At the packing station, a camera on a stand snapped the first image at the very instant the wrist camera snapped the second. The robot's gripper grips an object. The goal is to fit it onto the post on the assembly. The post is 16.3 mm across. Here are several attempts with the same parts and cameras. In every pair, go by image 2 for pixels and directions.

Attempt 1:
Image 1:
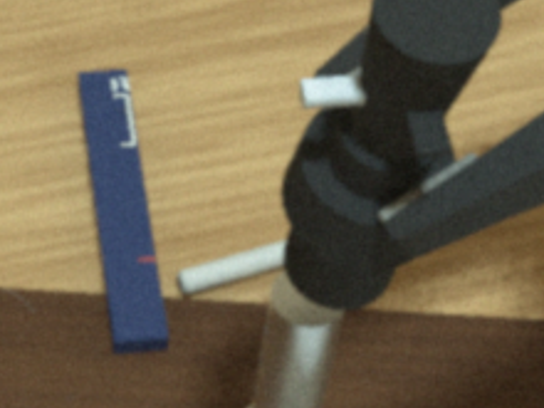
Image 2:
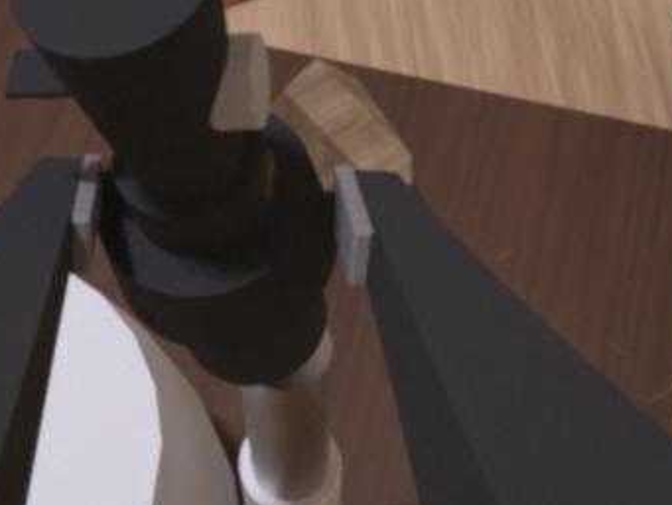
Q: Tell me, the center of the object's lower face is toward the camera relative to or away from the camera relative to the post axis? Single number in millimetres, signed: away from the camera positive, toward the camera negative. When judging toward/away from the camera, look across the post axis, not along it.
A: -3

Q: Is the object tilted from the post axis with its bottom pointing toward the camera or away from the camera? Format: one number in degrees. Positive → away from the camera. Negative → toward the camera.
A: 1

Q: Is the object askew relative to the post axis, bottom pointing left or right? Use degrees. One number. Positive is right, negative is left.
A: 7
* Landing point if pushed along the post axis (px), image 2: [258, 361]
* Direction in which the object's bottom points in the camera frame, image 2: [0.24, 0.56, 0.79]
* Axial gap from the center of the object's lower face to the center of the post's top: 17 mm

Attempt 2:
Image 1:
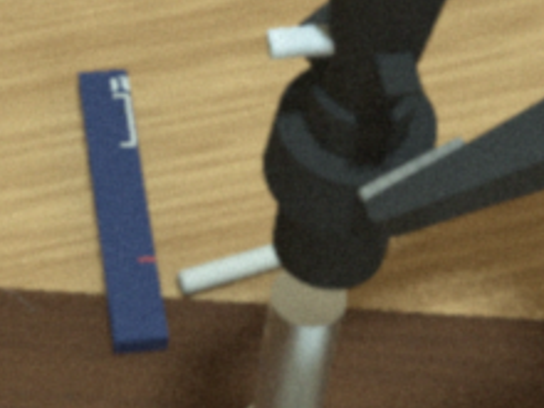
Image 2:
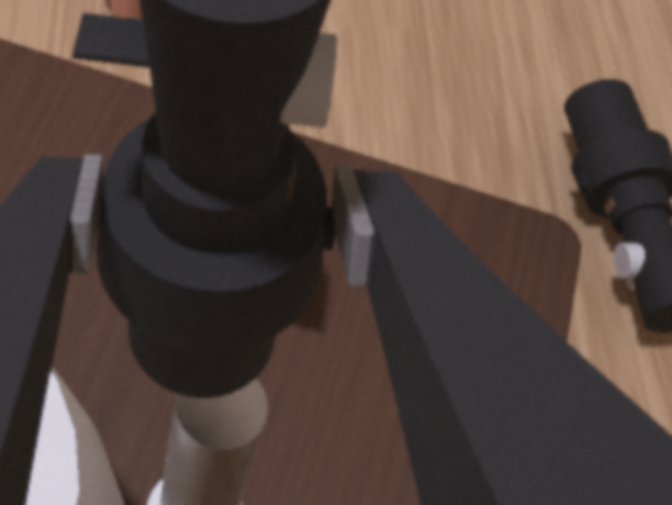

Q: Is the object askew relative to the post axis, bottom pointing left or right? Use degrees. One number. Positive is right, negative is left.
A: 2
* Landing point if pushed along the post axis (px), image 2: [189, 399]
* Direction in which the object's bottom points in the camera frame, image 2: [-0.02, 0.62, 0.78]
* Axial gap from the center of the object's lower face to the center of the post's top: 26 mm

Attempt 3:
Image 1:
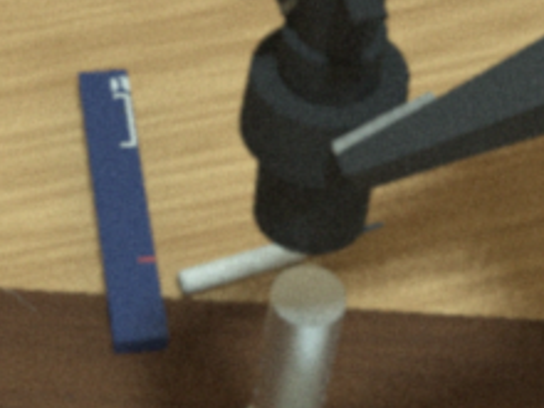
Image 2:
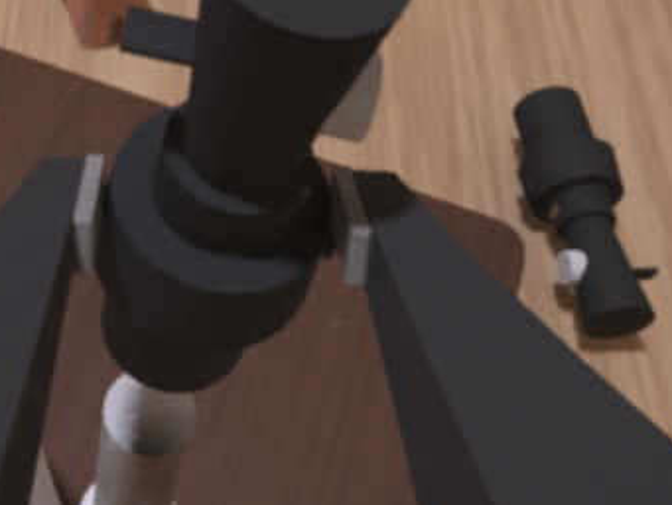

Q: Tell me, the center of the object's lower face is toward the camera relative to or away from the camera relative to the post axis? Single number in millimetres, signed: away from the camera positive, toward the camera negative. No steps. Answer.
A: 3

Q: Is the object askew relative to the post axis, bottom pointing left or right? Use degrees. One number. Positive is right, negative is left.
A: -4
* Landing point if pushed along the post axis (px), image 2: [158, 397]
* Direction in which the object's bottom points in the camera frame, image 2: [-0.16, 0.60, 0.79]
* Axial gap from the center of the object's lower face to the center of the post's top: 28 mm

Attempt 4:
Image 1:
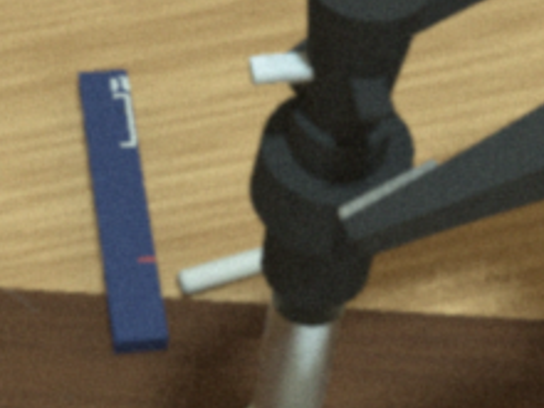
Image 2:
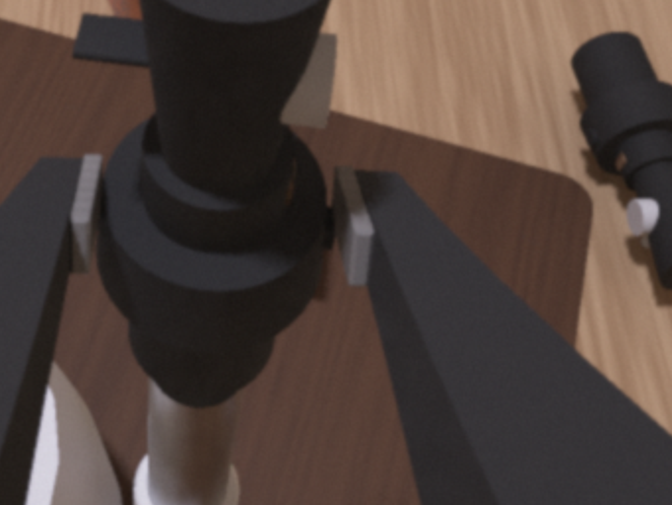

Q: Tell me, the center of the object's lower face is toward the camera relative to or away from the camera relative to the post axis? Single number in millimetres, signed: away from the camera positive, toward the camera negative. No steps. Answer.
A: 0

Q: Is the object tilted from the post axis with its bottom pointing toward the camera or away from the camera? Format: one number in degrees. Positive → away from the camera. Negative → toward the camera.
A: 0

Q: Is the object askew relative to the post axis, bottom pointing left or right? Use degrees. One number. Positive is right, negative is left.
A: 0
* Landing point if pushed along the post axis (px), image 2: [198, 361]
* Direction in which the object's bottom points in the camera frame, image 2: [-0.02, 0.62, 0.78]
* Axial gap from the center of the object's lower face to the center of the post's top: 11 mm

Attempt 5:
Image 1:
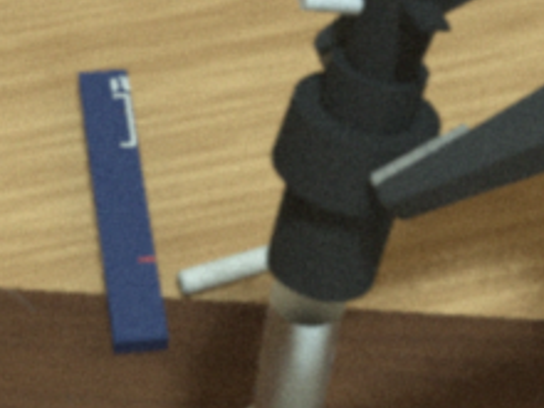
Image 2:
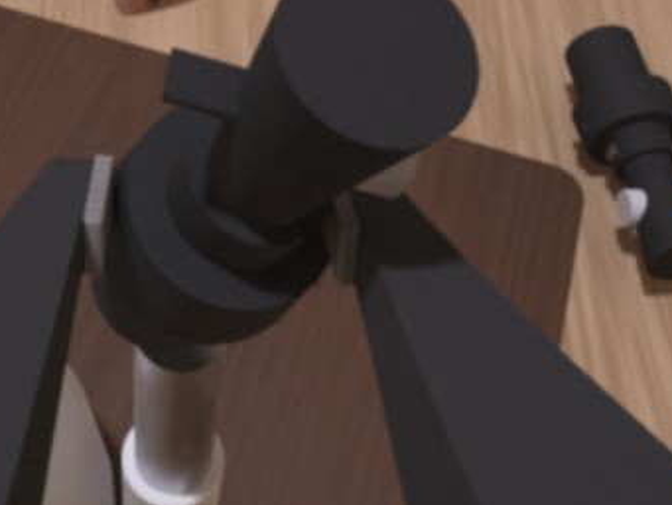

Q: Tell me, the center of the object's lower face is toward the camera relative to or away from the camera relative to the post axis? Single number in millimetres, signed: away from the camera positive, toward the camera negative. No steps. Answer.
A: 1

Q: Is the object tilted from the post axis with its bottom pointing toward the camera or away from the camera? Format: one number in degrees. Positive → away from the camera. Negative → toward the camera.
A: 13

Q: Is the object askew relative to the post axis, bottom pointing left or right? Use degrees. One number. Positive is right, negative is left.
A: -14
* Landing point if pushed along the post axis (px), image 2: [159, 324]
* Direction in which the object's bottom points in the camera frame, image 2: [-0.26, 0.41, 0.88]
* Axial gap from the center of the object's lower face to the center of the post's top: 15 mm
